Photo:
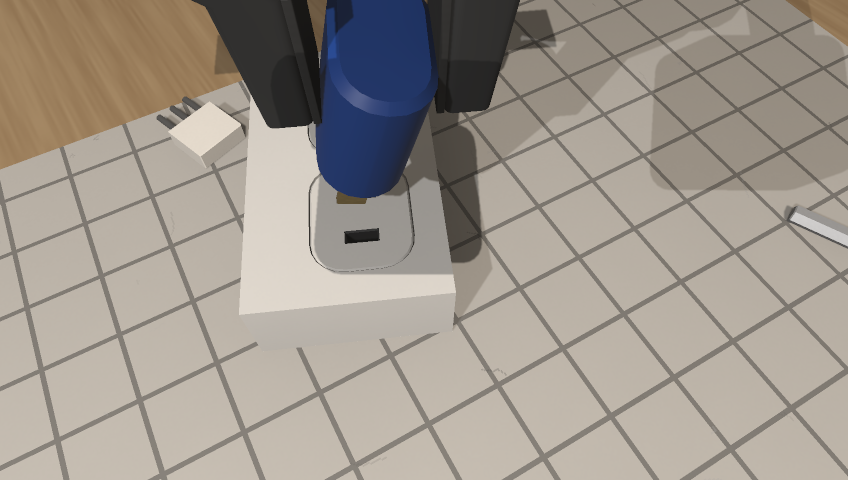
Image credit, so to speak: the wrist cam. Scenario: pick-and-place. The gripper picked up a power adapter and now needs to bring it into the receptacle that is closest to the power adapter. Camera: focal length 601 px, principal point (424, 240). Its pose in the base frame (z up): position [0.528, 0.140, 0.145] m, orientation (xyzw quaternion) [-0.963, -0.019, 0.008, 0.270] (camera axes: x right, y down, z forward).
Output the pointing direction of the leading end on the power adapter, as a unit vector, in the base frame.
[-0.24, 0.13, -0.96]
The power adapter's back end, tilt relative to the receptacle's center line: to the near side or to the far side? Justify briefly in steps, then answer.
Leading end at (349, 175)
30 mm back along its center line: (368, 95)
If it were straight, that would be at (330, 74)
The difference has a component of 22.4 px to the near side
At about 4.01 px/mm, that's 22.4 / 4.01 = 5.6 mm
Its back end leans asin(5.6 / 30) = 11° that way, so its leading end points to the far side
So: Near side
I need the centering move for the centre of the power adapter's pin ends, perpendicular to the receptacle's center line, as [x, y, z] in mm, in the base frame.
[1.0, 0.3, 0.0]
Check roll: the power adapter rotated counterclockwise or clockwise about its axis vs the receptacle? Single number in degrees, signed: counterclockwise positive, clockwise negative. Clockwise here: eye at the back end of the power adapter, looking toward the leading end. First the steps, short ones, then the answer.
Across its leading end, its midline runs from (335, 175) to (363, 176)
Matched to the receptacle, that would run from (335, 175) to (363, 176)
So it's rolled about 0°
So: 0
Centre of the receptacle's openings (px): (360, 214)
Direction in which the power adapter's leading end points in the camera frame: [-0.23, 0.38, 0.90]
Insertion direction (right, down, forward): [0.00, 0.52, 0.85]
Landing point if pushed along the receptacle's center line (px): (356, 214)
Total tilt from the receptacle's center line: 16 degrees
